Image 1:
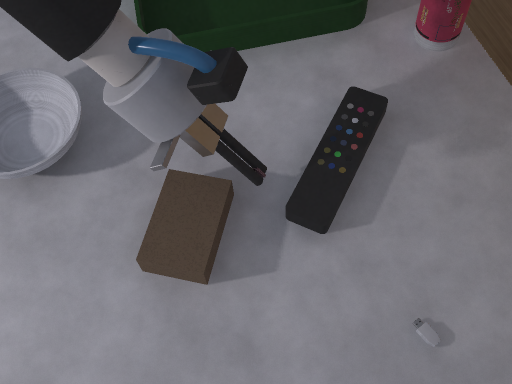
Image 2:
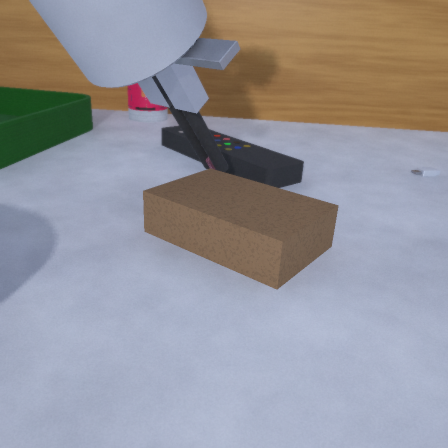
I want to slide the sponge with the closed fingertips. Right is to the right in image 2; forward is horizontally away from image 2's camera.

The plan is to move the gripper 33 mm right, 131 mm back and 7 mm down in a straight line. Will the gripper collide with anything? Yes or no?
Yes
